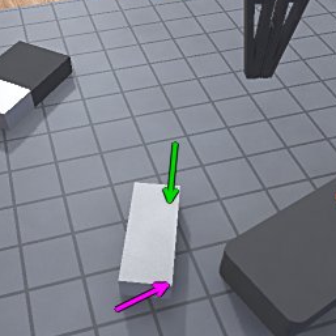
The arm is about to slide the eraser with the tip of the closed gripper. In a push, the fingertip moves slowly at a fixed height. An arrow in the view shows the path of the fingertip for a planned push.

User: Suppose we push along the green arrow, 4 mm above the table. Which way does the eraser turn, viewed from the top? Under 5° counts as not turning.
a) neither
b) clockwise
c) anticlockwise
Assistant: a
